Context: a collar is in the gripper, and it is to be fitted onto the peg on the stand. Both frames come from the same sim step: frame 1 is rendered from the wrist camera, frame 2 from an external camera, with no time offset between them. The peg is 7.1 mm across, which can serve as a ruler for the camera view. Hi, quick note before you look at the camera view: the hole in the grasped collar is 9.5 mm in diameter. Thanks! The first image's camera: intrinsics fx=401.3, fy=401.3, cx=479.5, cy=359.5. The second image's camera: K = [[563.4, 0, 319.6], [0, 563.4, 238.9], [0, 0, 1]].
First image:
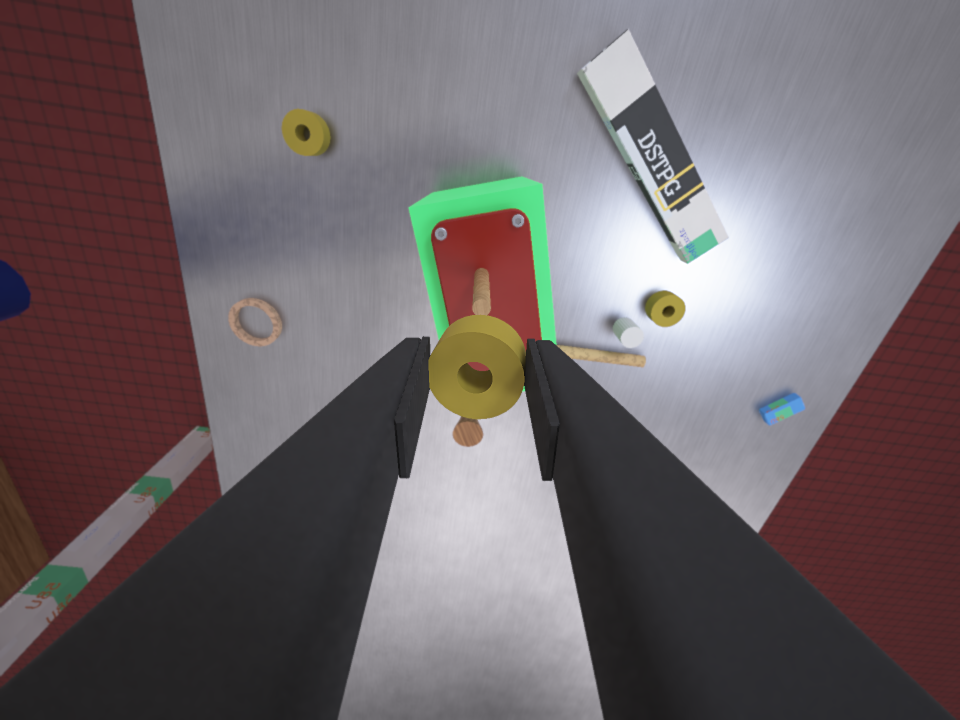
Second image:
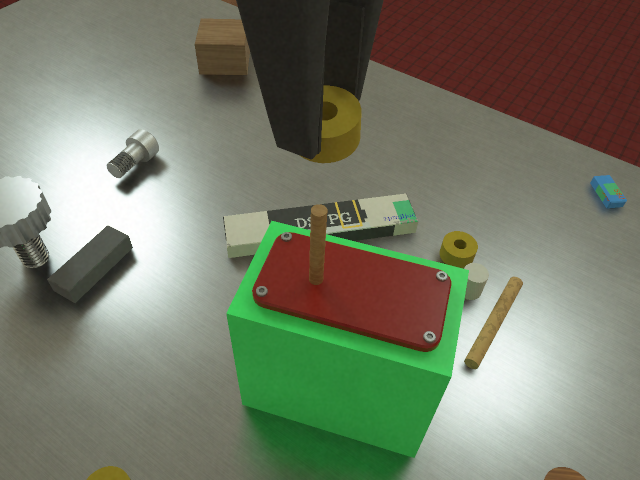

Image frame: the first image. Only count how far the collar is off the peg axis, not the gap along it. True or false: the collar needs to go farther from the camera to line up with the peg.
False

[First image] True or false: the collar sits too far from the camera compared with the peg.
True

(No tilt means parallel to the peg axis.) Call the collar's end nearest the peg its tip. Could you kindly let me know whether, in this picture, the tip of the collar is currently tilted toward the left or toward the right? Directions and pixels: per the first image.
The tip is tilted toward the right.

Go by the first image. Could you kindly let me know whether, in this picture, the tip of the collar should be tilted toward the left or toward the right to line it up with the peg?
The tip should be tilted toward the left.

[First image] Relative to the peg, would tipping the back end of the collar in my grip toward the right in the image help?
Yes
